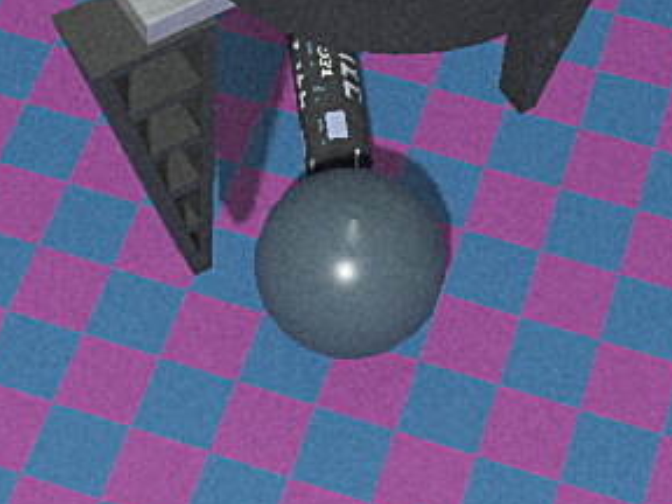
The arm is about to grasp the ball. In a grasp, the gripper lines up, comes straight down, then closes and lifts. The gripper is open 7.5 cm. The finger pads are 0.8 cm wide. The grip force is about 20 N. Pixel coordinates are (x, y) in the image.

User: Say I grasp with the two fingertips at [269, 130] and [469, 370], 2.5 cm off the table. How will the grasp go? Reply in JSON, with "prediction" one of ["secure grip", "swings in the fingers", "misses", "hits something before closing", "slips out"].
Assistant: {"prediction": "secure grip"}
